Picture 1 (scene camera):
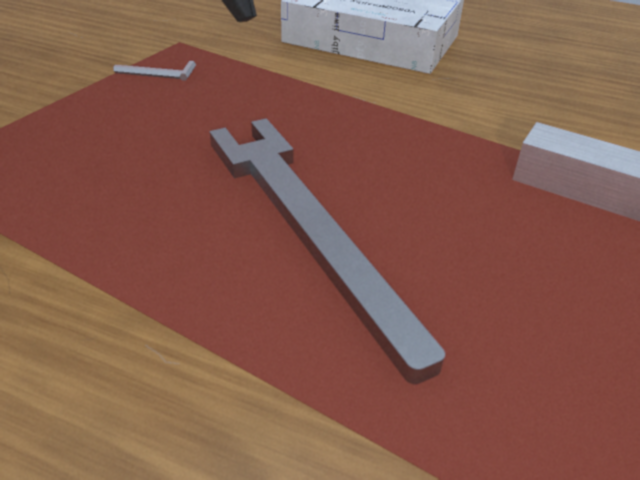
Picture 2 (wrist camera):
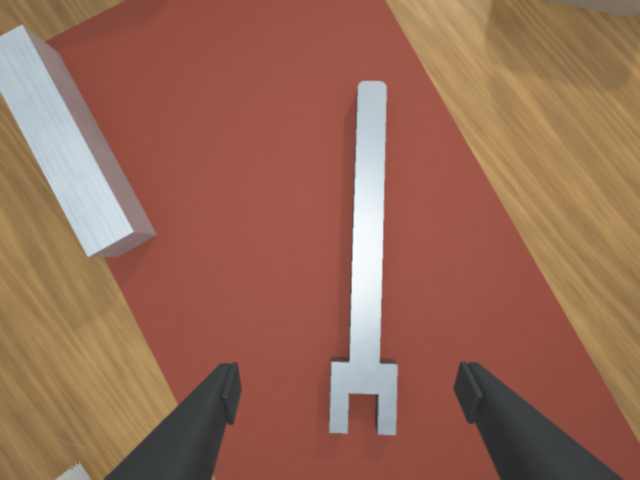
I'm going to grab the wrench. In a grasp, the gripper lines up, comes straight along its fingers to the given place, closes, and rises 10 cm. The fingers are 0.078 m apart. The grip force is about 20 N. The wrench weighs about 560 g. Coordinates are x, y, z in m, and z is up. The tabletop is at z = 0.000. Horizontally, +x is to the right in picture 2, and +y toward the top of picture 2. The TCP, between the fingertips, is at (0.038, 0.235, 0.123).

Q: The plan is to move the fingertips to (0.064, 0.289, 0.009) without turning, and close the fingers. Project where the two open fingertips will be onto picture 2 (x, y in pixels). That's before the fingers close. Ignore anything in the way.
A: (316, 242) and (424, 241)

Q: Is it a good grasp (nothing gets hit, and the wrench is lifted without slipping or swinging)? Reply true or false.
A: true

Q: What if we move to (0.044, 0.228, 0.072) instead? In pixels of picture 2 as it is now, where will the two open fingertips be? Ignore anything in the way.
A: (276, 354) and (426, 354)

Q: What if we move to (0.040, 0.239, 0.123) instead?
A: (246, 363) and (462, 362)

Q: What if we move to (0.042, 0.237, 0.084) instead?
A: (268, 343) and (430, 342)

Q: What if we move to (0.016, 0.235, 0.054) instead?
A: (231, 331) and (367, 331)

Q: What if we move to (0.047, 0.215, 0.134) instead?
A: (261, 451) and (501, 450)

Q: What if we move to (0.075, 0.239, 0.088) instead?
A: (339, 339) and (505, 339)

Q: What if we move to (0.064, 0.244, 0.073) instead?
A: (314, 322) and (466, 321)

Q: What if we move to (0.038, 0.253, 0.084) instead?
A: (260, 308) and (422, 307)
